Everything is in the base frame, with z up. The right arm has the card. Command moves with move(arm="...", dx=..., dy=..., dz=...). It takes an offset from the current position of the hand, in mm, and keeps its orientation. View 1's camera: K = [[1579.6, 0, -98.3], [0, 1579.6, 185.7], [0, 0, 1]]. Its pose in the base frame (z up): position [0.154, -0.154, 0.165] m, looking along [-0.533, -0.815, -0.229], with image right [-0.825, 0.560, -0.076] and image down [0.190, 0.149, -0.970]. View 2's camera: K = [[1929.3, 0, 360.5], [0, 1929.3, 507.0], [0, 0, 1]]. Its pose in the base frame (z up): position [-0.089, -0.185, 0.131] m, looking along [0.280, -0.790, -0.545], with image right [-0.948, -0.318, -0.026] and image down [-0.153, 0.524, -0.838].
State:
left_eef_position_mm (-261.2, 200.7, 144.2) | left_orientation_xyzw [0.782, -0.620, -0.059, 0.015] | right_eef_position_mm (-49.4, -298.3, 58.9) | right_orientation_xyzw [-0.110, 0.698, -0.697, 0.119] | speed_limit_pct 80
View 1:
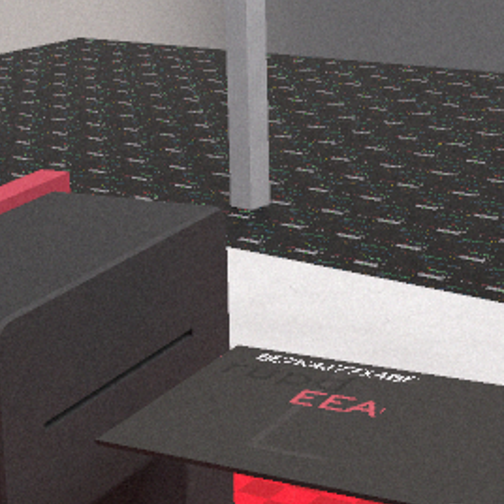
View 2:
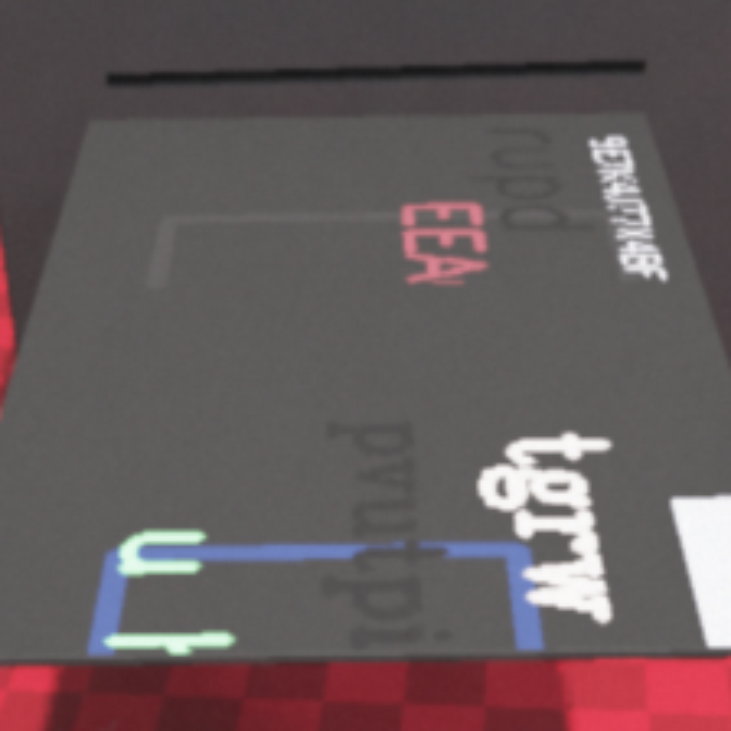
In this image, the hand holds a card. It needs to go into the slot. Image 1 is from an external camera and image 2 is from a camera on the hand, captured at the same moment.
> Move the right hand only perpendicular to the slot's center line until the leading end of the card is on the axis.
move(arm="right", dx=-0.9, dy=-0.3, dz=0.8)

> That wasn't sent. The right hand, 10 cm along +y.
move(arm="right", dx=0.0, dy=100.0, dz=0.0)
